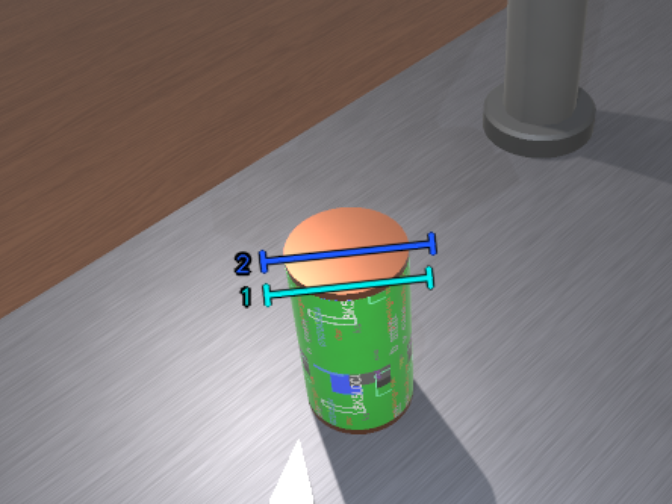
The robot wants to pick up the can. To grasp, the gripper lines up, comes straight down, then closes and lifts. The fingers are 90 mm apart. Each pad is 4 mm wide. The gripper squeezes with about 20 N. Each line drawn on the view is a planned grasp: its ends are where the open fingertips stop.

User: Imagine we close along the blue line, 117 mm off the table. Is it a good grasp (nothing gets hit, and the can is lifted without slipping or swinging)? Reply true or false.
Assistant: true
